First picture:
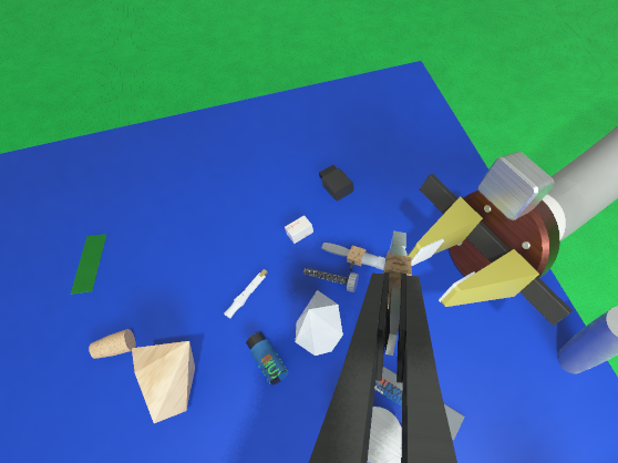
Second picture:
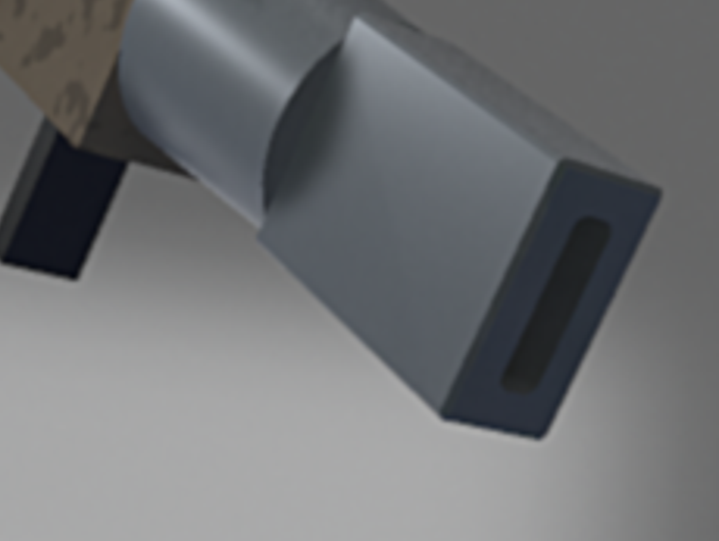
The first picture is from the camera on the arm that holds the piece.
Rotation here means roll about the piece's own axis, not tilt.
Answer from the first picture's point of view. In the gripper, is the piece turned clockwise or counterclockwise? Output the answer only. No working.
Clockwise

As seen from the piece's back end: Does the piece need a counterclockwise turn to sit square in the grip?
Yes

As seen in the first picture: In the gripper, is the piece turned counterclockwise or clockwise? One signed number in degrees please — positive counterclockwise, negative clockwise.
-7

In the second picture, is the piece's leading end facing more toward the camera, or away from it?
Toward
